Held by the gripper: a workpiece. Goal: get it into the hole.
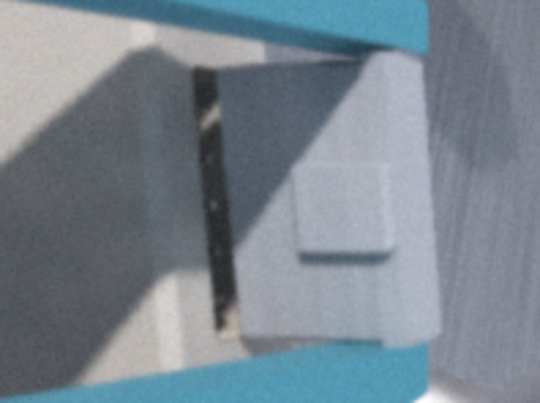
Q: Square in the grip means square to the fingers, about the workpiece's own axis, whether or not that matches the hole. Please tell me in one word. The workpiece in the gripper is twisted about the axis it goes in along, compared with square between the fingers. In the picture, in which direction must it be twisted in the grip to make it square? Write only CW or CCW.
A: CW
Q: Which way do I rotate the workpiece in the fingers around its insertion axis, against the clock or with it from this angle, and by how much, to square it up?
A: With the clock, 10°
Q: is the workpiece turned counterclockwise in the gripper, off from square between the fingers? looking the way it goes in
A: yes
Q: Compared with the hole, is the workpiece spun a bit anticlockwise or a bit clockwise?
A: anticlockwise
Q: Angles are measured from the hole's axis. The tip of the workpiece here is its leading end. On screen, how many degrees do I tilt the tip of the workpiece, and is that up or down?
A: 6°, down
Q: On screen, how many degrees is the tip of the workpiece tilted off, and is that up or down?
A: 6°, up
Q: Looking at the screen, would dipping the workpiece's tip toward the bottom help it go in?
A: Yes
